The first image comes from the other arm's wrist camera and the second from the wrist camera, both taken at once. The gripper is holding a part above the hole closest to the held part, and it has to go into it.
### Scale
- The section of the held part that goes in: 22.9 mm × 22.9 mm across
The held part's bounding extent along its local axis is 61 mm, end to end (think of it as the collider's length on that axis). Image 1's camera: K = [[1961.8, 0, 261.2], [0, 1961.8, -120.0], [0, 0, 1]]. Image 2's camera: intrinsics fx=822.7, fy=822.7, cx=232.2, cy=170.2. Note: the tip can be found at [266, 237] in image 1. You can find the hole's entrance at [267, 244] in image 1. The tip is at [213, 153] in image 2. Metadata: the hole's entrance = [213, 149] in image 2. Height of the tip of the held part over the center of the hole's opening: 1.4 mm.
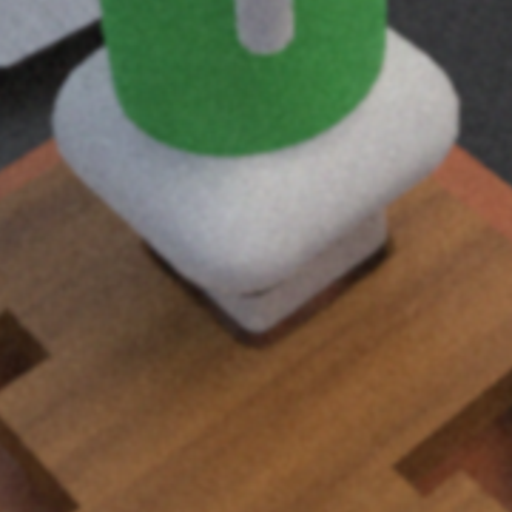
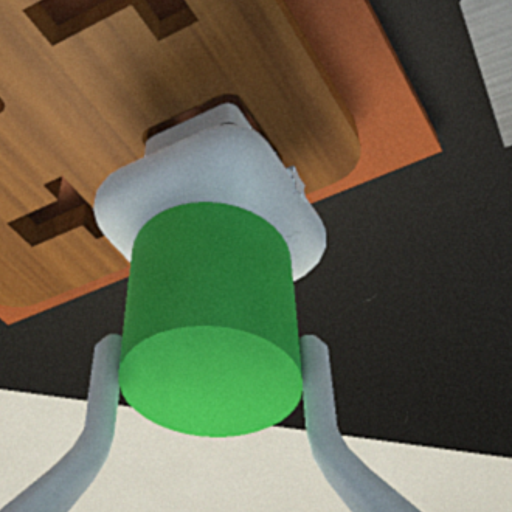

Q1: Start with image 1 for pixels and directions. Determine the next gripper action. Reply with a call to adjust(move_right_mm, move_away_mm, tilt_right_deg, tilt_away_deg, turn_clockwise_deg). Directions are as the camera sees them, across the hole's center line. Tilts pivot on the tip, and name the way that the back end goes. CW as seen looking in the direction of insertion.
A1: adjust(0.0, 0.0, 0, 0, 0)

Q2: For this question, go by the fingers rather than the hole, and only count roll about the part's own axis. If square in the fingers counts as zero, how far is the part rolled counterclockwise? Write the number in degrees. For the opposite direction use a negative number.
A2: 31
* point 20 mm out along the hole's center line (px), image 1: [258, 137]
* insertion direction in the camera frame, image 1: [0.06, 0.76, 0.64]
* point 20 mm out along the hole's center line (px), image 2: [212, 212]
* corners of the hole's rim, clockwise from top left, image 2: [141, 135], [232, 93], [282, 164], [195, 200]
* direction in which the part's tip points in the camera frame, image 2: [-0.01, -0.66, 0.75]
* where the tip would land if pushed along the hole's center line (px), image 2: [213, 149]
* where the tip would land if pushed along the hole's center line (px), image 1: [266, 244]

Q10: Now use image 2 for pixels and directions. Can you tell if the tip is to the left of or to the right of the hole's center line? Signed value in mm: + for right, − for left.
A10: 0.0

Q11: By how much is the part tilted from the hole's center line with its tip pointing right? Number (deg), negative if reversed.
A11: 0
